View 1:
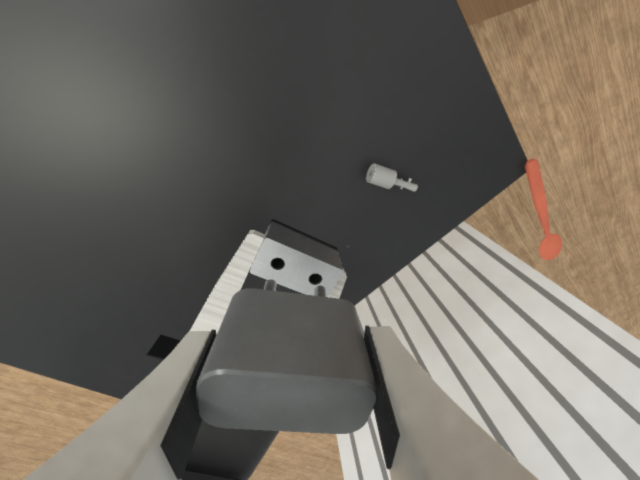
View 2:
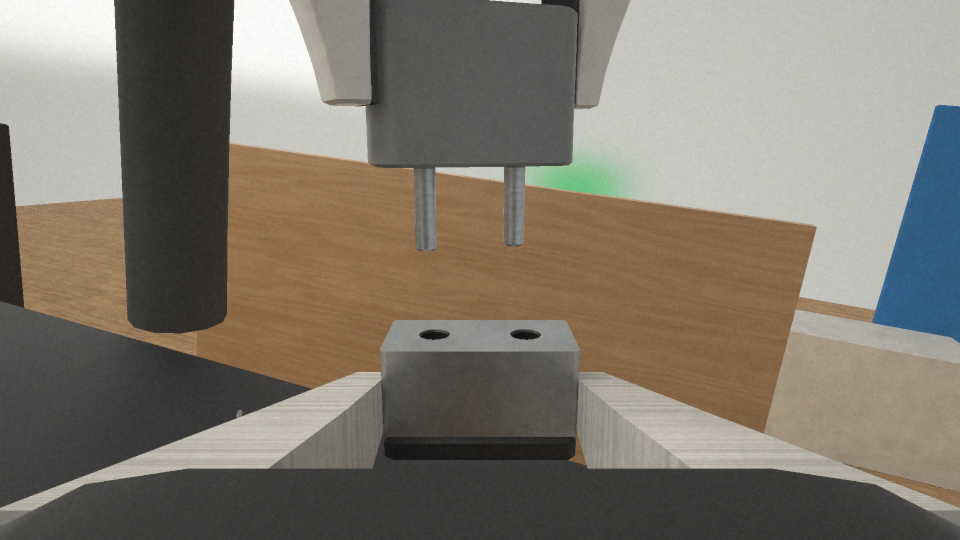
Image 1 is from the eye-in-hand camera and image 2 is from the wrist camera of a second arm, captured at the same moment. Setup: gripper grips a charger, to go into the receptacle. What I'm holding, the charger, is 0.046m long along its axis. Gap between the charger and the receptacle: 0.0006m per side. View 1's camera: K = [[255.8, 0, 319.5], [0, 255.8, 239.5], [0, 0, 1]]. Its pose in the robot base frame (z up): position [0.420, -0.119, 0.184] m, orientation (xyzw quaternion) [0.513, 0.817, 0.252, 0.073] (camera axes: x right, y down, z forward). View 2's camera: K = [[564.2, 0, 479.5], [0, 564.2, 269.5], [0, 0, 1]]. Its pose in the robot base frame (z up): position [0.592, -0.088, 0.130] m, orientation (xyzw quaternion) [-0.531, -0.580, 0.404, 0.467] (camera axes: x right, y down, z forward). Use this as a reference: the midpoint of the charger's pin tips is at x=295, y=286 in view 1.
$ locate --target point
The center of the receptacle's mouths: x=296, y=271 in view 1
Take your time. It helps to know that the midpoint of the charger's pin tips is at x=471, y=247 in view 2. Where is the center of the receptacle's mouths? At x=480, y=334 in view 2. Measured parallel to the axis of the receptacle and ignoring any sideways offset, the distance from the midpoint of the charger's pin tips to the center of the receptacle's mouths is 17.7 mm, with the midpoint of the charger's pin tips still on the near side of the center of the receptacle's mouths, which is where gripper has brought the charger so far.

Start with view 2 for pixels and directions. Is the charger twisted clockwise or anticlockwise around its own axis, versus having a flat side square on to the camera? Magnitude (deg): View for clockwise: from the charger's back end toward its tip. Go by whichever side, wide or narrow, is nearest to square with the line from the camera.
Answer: Anticlockwise, 16.0°
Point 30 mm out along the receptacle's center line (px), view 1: x=294, y=318
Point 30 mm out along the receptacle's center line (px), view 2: x=480, y=189
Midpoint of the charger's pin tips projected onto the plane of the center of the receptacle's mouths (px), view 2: x=471, y=327
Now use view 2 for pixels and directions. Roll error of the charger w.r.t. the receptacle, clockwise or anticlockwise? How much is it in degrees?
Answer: Anticlockwise, 17.0°
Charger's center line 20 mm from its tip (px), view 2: x=470, y=149
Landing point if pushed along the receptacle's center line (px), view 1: x=297, y=262
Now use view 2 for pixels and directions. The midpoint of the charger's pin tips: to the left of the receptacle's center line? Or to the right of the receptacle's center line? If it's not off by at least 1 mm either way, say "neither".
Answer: Left
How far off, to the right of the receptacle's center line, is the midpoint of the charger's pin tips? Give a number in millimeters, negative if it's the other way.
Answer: -1.8
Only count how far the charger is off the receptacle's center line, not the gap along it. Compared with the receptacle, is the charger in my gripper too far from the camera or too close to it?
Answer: It's too far from the camera.
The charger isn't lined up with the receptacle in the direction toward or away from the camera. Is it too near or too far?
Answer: Too far
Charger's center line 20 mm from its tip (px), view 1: x=293, y=323
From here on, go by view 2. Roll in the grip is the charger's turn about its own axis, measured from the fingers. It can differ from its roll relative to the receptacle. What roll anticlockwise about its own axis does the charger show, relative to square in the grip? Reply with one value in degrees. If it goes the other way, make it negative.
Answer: -10.2
